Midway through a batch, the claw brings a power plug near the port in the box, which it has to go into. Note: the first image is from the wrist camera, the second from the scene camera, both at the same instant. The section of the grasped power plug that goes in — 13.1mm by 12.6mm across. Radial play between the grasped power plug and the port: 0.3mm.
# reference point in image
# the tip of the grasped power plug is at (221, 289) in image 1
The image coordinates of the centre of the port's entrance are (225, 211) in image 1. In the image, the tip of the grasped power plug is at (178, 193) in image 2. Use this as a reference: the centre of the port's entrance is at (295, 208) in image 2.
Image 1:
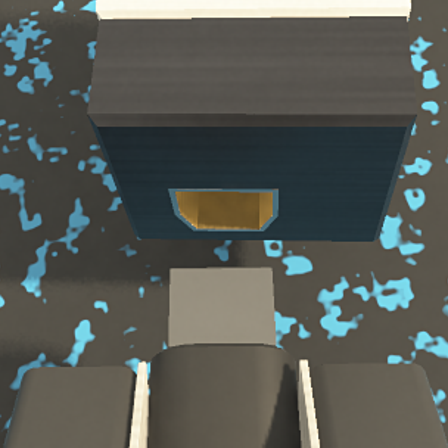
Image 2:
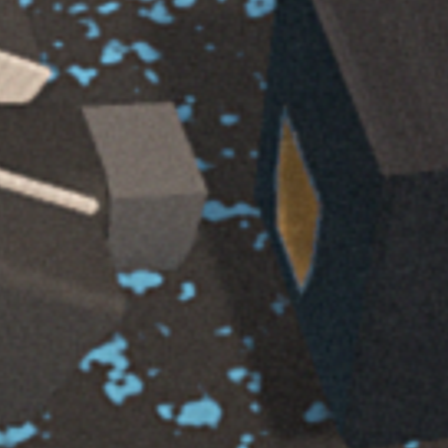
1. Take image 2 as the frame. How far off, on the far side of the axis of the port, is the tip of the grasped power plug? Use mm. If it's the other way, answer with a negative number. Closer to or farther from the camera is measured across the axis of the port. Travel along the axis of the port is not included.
-3.0
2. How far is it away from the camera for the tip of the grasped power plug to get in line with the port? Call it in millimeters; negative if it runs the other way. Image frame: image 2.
3.0
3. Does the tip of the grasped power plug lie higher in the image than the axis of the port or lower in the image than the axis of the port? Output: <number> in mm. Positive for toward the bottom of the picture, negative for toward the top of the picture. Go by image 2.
-3.0
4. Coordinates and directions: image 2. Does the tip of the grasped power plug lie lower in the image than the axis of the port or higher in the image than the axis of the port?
Higher
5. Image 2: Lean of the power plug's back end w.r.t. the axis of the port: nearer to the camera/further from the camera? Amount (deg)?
Nearer, 7°
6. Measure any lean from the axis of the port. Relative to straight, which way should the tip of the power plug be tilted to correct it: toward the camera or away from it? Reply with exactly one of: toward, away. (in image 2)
toward
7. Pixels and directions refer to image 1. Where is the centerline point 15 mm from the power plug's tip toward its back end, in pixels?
(223, 407)
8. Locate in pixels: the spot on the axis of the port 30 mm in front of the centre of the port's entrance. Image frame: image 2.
(9, 244)
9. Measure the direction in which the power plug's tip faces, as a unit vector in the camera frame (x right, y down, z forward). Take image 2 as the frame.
[0.93, -0.11, 0.35]
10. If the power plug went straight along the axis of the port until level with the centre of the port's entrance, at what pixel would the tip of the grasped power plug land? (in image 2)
(299, 178)
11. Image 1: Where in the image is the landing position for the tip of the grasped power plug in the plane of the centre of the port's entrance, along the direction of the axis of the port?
(224, 199)
